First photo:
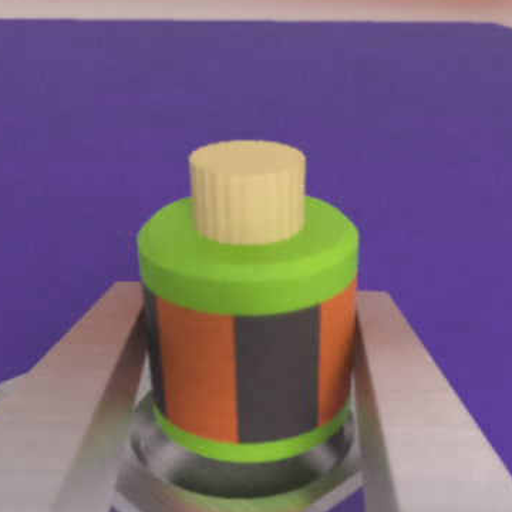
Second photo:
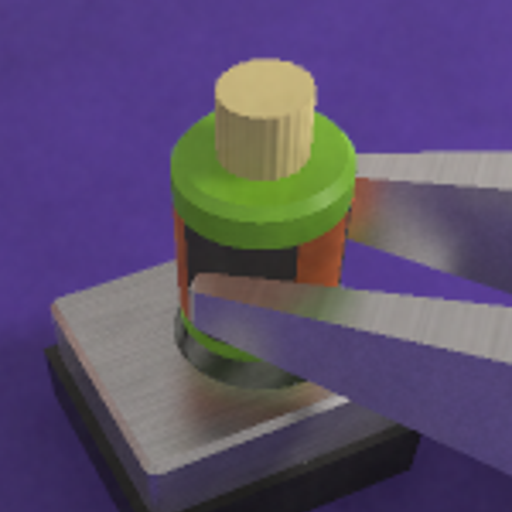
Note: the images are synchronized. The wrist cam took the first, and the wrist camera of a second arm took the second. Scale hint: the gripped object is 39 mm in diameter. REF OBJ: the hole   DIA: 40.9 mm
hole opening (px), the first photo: (243, 421)
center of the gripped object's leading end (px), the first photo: (253, 406)
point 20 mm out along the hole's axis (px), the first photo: (245, 335)
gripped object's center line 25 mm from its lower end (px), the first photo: (250, 296)
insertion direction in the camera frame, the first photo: [-0.07, 0.88, 0.46]
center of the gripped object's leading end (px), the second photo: (257, 311)
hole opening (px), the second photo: (261, 325)
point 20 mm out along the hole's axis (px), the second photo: (265, 252)
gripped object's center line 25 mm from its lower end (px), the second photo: (260, 218)
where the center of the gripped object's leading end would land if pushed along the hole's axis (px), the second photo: (257, 319)
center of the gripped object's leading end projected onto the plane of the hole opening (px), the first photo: (253, 416)

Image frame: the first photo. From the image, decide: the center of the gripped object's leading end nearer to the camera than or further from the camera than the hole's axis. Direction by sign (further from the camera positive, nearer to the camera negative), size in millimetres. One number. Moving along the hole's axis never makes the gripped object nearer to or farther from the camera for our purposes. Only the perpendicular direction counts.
1.6

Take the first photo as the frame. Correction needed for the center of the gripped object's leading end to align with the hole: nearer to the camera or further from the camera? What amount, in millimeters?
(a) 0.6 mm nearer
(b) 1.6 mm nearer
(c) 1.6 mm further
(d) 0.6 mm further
b

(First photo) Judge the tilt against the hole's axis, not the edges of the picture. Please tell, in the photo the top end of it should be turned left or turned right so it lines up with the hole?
right

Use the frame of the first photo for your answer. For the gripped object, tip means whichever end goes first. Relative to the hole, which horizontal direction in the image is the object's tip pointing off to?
Right

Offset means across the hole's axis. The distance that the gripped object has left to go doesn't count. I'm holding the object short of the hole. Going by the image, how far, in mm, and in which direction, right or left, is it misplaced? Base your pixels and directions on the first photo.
1.9 mm, right

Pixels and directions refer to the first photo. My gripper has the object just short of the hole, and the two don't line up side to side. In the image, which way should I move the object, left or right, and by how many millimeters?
Left, 1.9 mm

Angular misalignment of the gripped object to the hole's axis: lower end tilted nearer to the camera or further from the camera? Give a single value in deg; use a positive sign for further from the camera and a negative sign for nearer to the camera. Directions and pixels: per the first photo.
0
